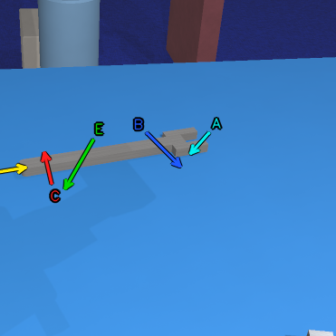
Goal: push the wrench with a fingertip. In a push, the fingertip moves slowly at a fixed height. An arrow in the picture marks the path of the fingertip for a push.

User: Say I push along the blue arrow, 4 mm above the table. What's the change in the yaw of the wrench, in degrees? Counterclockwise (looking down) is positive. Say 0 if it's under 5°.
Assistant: -31
